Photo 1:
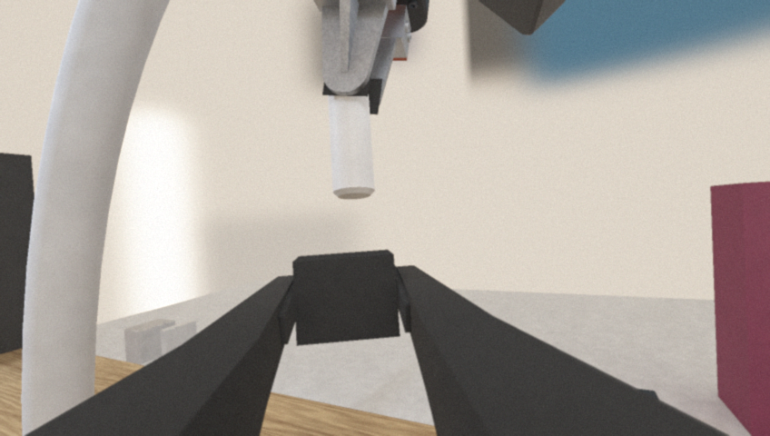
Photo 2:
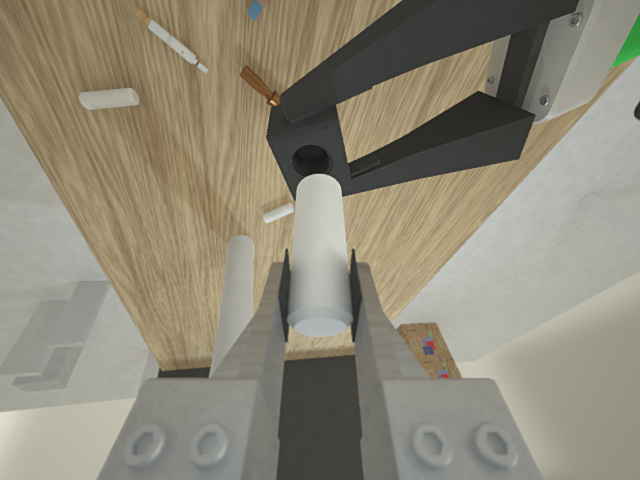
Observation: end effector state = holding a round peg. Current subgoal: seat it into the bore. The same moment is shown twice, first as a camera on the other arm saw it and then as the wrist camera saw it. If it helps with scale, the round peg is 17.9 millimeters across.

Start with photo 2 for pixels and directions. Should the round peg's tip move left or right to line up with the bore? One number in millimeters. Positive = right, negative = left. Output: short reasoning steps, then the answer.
Tip at (318, 189), bore at (310, 164)
Gap along the axis ≈ 23.6 mm
Pushed straight in, it lands at (316, 156)
Its miss has a component of 6.4 px right
Scale that way ≈ 2.13 px/mm
Offset = 6.4 / 2.13 = 3.0 mm
Final answer: -3.0
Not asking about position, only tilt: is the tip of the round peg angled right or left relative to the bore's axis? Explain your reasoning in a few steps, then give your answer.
Tip at (318, 189)
50 mm back along its center line: (320, 303)
If it were straight, that would be at (326, 302)
The difference has a component of 6.4 px left
At about 3.51 px/mm, that's 6.4 / 3.51 = 1.8 mm
Its rear end leans asin(1.8 / 50) = 2° that way, so its tip points right
Final answer: Right
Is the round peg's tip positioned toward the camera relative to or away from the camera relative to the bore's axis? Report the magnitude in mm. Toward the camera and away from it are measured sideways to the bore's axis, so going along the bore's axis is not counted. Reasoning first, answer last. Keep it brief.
Photo 2: tip at (318, 189), bore at (310, 164)
Photo 1: tip at (354, 196), bore at (350, 252)
Let g be the gap along the axis, d the offset away from photo 2's camera, and s the offset to the right in photo 2
s ≈ 3.0 mm
In photo 2 it looks 9.9 mm out along the axis: 0.56 g + 0.83 d - 0.02 s = 9.9
In photo 1 it looks 23.6 mm out along the axis: 1.0 g + 0.01 s = 23.6
Solving: g = 23.6 mm, d = -3.9 mm
Final answer: Toward, 3.9 mm
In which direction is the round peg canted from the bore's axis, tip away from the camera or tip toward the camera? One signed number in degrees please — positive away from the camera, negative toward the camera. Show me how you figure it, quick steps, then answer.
If it were straight, the round peg would be seen about 40° from end-on
It's seen about 40° from end-on
Its rear end leans 40 - 40 = 0°
Final answer: 0
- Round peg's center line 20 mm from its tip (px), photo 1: (351, 150)
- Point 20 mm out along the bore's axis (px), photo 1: (347, 206)
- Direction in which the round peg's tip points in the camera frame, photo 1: [0.07, 0.99, -0.13]
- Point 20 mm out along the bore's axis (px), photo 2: (311, 191)
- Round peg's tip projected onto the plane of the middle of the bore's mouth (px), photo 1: (358, 251)
